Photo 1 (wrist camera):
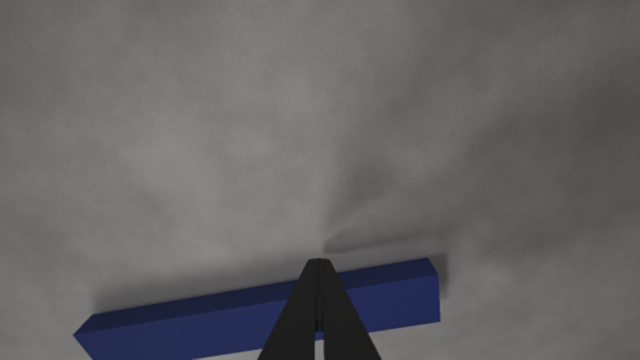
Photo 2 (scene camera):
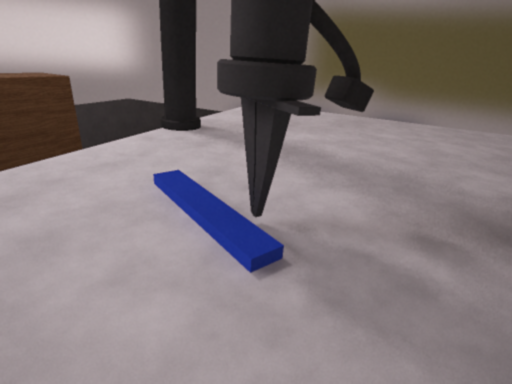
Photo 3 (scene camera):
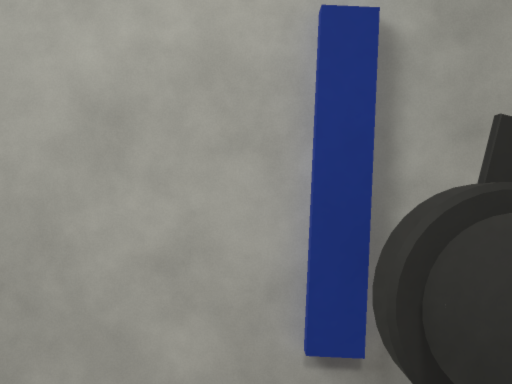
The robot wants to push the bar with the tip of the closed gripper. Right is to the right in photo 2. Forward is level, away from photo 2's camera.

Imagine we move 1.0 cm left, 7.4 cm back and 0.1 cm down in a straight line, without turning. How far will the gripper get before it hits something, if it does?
About 1.8 cm
